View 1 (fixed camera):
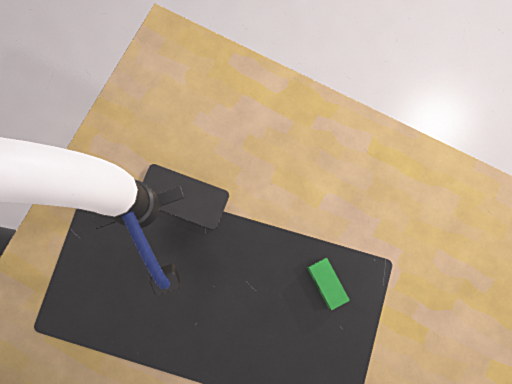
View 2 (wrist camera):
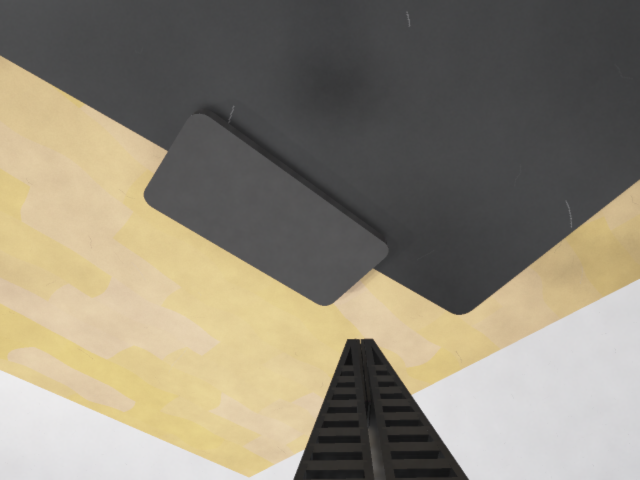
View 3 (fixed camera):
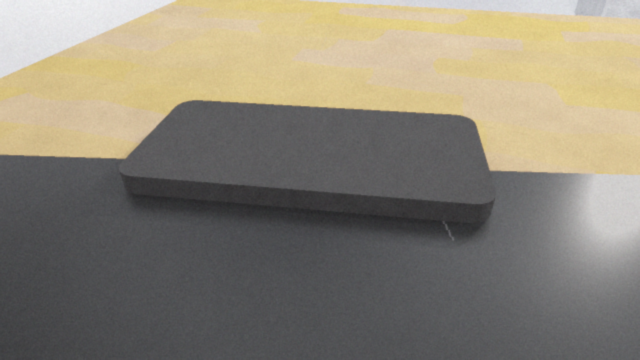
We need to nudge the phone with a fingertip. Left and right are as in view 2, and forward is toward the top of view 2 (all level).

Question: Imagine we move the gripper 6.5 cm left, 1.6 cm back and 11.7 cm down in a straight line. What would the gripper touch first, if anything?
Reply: Nothing
